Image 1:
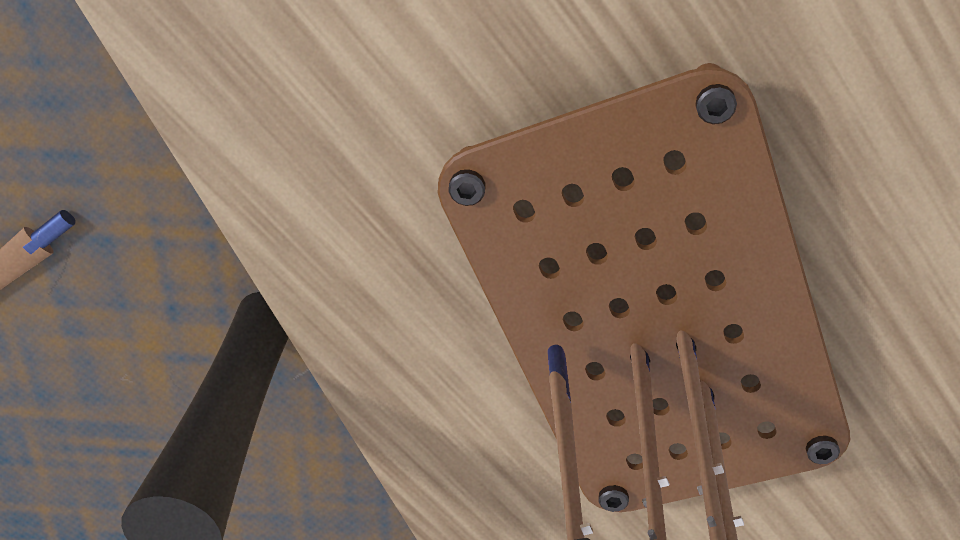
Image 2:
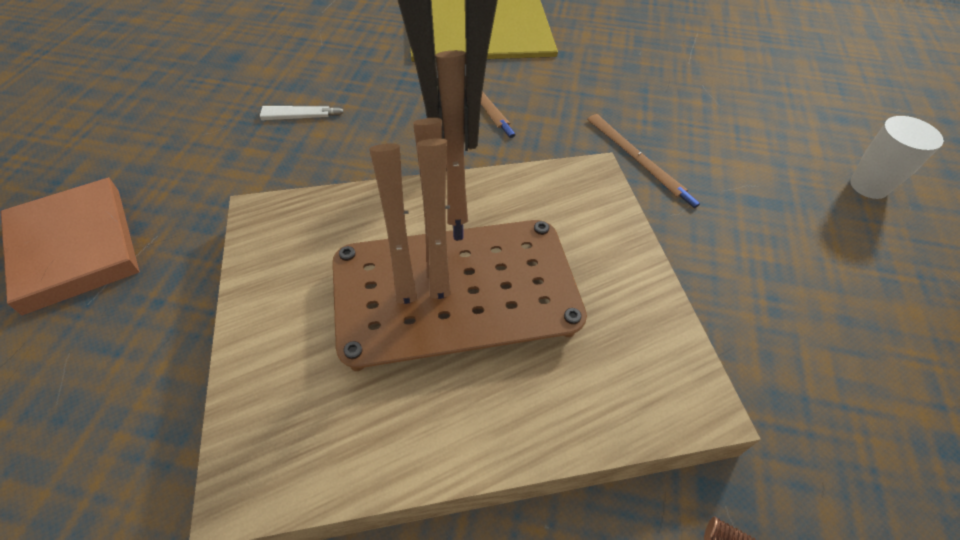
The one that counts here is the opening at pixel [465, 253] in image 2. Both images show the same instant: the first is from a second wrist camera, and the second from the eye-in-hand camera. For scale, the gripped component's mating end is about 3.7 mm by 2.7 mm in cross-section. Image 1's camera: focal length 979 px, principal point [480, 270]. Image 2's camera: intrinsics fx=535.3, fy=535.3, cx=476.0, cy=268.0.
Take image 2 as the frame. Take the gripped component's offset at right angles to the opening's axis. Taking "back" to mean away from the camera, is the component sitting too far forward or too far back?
too far back
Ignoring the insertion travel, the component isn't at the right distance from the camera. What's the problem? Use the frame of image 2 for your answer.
It's too far from the camera.
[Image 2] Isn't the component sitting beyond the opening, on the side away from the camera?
Yes
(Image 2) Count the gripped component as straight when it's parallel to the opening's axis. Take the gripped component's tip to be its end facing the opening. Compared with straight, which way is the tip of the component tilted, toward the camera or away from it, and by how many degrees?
Away from the camera, 4°
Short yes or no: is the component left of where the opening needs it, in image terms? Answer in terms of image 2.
Yes
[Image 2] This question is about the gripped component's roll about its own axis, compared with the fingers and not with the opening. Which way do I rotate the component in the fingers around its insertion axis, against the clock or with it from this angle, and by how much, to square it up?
With the clock, 6°
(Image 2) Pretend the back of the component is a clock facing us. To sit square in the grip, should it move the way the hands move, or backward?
It should move the way the hands move, 6°.
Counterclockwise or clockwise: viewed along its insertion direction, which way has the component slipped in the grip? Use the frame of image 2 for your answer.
It has slipped counterclockwise in the grip.
